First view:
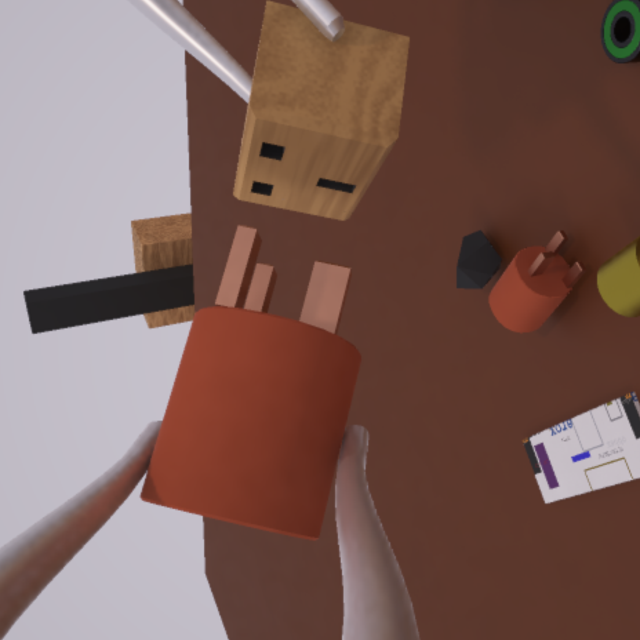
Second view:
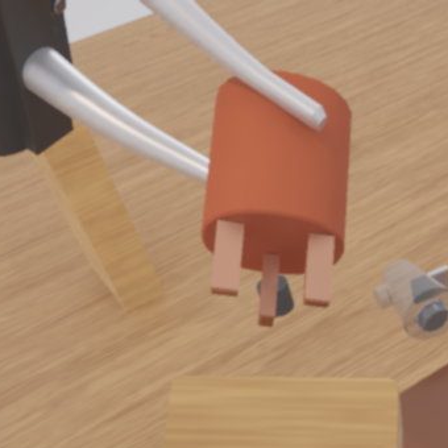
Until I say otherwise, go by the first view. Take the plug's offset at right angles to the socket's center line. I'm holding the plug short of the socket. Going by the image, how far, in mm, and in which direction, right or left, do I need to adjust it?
1.5 mm, left
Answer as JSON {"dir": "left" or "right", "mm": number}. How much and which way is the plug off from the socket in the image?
{"dir": "right", "mm": 1.5}
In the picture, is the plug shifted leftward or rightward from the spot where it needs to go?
It's shifted rightward.
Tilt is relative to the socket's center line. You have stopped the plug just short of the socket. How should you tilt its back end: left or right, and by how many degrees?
Right, 6.6°
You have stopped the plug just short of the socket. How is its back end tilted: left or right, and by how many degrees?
Left, 6.6°
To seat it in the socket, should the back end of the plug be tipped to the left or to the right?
right
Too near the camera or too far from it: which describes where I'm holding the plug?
Too near the camera.
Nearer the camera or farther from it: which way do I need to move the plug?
Farther from it.
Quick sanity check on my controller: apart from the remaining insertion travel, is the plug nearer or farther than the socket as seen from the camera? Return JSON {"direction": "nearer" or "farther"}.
{"direction": "nearer"}
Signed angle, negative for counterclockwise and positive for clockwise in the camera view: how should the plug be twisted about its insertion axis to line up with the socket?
15.9°
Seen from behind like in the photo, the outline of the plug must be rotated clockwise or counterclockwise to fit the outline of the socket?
clockwise
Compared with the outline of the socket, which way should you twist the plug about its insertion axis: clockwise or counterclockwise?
Twist it clockwise.
